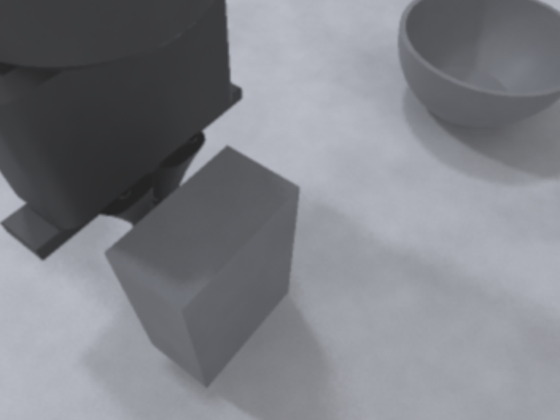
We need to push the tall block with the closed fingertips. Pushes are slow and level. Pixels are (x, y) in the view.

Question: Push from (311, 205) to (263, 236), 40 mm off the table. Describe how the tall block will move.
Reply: It slides along with almost no turn.
